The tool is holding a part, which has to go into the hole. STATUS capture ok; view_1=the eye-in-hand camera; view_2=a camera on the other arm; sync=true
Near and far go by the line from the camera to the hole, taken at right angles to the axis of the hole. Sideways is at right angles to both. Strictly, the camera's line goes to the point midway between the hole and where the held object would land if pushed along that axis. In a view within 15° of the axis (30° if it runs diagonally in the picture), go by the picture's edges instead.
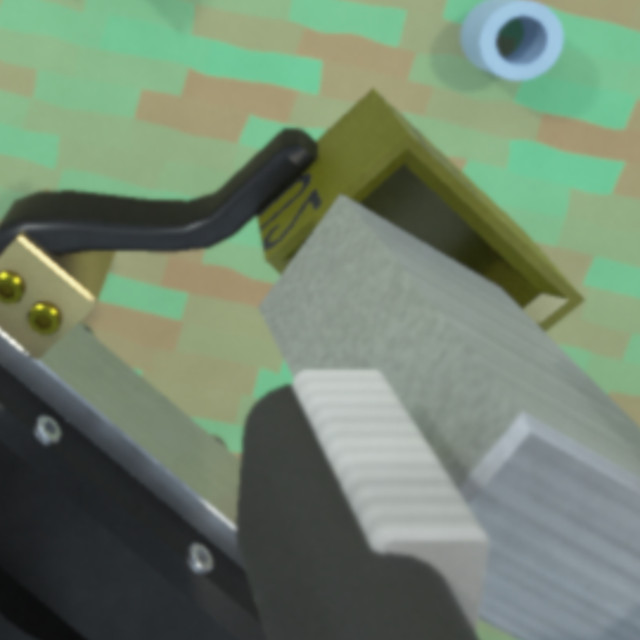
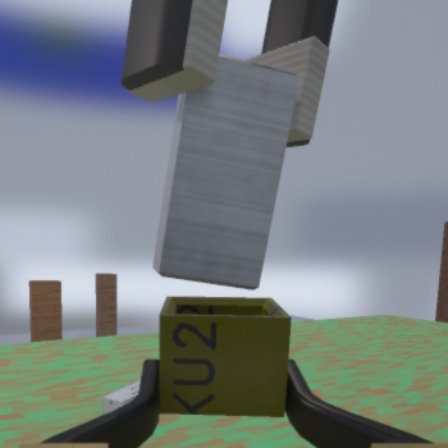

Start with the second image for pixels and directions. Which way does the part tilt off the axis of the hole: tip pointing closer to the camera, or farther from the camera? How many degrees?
5 deg closer
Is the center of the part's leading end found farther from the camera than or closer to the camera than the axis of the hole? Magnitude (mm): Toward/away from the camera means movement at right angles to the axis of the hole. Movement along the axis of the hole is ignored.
4.6 mm closer
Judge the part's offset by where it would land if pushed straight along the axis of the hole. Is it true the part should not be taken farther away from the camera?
No
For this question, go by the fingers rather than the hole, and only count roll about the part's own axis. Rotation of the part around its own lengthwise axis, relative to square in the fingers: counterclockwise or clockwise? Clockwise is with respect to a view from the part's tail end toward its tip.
clockwise
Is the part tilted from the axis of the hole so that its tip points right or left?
left
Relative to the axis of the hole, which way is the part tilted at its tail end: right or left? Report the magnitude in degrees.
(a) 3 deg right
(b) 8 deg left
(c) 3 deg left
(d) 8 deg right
d
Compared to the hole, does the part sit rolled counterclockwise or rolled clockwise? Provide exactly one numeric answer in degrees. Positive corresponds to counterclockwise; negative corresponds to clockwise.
11
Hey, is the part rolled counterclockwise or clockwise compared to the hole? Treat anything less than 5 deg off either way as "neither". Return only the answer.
counterclockwise
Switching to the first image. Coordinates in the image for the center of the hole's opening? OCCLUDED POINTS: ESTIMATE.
[422, 280]
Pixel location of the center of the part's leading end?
[377, 294]
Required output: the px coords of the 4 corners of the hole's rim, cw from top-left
[301, 261], [406, 167], [546, 299], [437, 387]
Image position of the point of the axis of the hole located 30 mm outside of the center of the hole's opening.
[479, 384]
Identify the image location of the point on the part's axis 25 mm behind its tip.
[453, 396]
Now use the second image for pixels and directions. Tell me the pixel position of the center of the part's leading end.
[201, 280]
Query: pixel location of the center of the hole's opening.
[221, 305]
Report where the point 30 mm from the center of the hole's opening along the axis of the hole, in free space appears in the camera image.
[225, 196]
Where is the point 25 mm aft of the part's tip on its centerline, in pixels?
[217, 186]
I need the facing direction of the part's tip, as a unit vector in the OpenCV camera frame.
[-0.16, 0.98, 0.15]
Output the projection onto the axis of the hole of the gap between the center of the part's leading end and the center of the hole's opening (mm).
7.9
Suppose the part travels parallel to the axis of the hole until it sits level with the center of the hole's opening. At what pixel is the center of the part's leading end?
[201, 308]
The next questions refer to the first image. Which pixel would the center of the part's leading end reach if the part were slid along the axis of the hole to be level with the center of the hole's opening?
[367, 271]
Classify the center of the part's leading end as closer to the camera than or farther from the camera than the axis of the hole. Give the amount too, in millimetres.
4.1 mm closer
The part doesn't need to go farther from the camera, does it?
Yes, it does.
